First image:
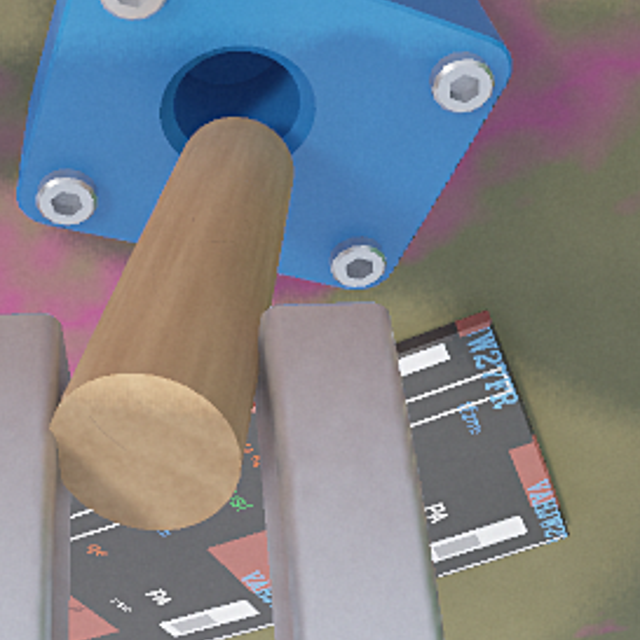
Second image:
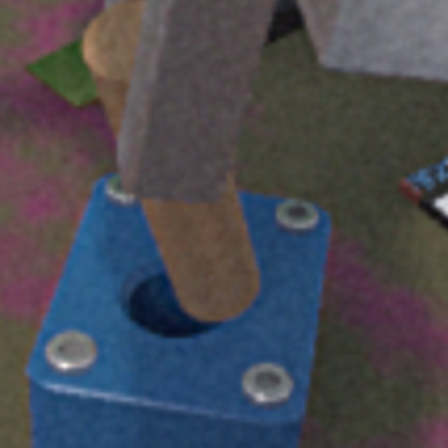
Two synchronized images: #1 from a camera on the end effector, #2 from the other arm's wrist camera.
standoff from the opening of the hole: 2.2 mm
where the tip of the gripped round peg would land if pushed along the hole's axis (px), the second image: (217, 295)
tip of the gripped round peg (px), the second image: (218, 284)
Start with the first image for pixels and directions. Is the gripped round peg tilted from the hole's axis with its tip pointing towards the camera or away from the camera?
away
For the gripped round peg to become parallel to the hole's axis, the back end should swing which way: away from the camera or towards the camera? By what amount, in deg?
away, 18°
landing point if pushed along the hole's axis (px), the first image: (235, 159)
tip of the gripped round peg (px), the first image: (236, 170)
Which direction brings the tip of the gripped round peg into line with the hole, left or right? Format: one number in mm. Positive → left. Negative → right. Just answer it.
-1.0
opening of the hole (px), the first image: (238, 112)
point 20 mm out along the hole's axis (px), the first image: (256, 236)
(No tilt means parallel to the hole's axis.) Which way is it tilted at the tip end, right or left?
right
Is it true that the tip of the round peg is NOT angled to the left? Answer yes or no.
yes
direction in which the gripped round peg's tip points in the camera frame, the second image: [0.12, 0.53, 0.84]
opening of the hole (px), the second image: (175, 297)
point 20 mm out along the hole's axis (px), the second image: (182, 187)
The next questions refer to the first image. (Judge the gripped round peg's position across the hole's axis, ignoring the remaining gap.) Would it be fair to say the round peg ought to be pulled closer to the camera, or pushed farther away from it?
pulled
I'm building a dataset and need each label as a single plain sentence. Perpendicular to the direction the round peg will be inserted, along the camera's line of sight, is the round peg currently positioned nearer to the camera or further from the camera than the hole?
It is positioned further from the camera.
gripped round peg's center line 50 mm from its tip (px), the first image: (143, 455)
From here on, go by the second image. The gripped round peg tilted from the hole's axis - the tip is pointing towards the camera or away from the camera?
away
